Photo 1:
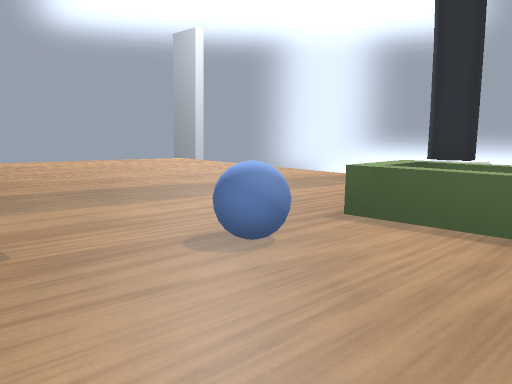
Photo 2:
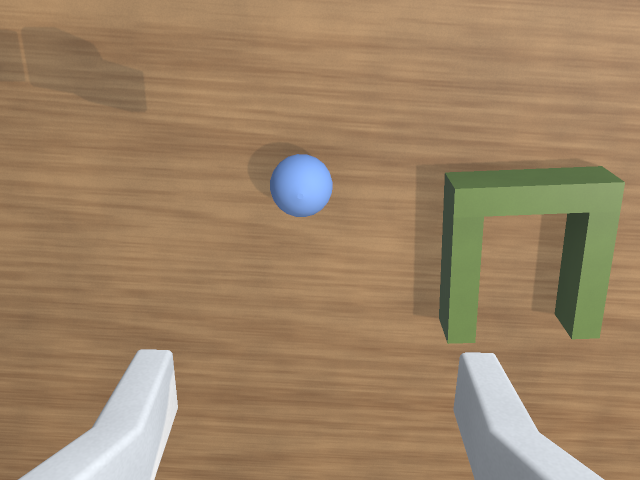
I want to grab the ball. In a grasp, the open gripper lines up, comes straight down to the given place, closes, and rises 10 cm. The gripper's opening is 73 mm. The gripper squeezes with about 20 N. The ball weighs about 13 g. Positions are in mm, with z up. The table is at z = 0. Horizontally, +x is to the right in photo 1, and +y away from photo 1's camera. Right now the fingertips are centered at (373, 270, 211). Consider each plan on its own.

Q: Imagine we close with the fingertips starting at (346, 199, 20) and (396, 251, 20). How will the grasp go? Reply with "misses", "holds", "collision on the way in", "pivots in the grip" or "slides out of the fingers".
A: collision on the way in

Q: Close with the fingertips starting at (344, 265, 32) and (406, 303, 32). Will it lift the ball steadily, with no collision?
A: No.

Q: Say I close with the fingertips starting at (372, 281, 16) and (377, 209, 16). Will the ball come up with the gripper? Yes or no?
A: Yes

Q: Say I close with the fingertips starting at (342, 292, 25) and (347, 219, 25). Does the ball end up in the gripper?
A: No.

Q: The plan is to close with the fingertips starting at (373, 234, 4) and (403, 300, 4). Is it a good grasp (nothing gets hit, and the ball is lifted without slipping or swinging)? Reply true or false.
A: true

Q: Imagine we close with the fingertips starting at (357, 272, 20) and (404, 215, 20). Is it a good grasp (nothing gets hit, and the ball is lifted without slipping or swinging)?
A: Yes

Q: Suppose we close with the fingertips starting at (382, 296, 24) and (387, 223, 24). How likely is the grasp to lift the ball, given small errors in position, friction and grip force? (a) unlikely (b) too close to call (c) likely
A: b

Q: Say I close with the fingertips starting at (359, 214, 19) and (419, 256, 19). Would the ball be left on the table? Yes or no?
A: Yes

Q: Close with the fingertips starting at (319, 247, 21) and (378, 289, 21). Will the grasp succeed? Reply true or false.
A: false
